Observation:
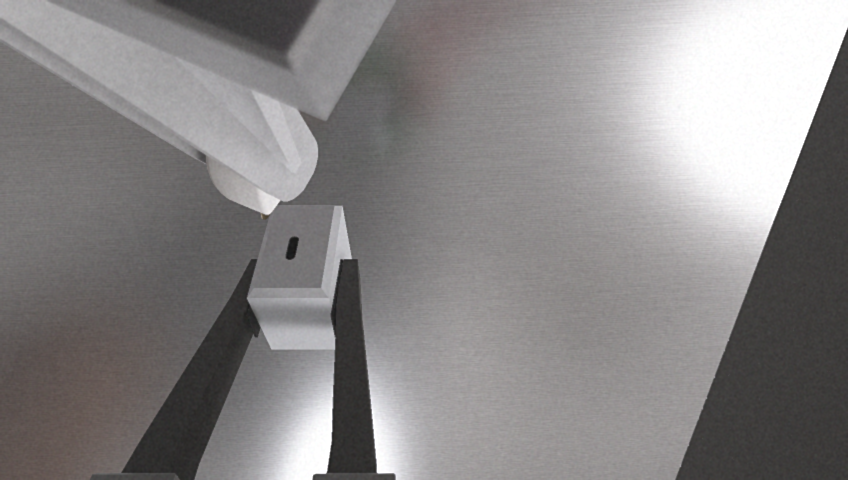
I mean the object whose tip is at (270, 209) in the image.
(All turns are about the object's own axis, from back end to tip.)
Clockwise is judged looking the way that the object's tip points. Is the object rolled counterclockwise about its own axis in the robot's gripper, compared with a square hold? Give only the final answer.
Yes

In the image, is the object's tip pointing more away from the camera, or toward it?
Away

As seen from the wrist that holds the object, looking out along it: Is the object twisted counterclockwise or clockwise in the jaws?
Counterclockwise

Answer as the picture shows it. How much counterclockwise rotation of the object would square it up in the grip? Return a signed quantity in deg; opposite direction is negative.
-7

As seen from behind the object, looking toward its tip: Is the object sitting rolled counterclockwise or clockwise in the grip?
Counterclockwise
